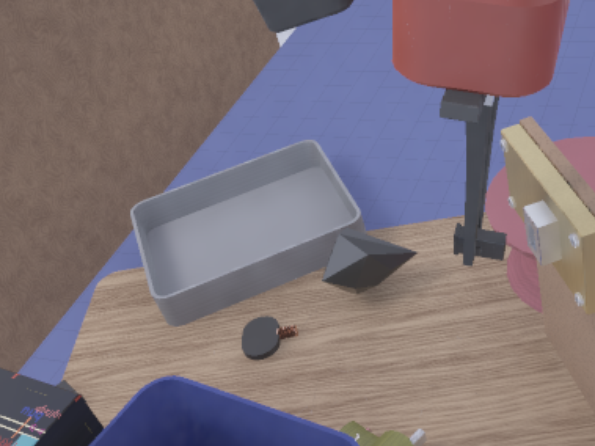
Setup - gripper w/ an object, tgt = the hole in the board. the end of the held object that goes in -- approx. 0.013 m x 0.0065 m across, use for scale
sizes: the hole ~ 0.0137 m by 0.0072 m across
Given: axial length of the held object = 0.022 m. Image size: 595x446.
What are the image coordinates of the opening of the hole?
(532, 237)

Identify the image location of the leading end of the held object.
(505, 247)

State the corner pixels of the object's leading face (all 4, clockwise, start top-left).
(507, 232), (505, 249), (503, 261), (504, 244)

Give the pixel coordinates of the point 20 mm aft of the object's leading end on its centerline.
(460, 239)

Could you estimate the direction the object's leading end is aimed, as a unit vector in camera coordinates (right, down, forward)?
[0.98, 0.17, -0.11]

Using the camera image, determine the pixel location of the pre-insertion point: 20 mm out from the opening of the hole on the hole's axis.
(490, 252)

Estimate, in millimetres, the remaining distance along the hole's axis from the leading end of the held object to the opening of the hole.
13.0 mm

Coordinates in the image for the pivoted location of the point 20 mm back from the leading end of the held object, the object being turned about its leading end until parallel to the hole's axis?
(462, 262)

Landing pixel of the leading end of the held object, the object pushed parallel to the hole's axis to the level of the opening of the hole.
(532, 237)

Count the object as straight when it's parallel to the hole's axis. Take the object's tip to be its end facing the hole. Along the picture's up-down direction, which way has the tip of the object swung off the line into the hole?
Downward

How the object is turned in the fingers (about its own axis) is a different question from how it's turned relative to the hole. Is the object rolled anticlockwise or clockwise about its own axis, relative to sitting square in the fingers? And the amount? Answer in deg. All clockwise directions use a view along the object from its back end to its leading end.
Clockwise, 15 degrees

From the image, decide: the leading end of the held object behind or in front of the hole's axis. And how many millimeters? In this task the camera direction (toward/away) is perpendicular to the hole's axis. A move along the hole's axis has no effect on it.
Can't tell exactly from this view: probably between 10.0 mm in front and 2.0 mm behind. A closer look or another angle would help.

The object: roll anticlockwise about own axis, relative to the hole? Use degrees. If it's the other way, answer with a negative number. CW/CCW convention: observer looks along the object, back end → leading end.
-15

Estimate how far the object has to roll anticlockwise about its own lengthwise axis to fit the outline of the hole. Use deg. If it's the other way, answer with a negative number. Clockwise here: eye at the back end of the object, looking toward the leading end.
15

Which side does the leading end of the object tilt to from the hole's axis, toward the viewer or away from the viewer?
Toward

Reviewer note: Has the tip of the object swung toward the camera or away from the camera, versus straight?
The tip has swung 16° toward the camera.
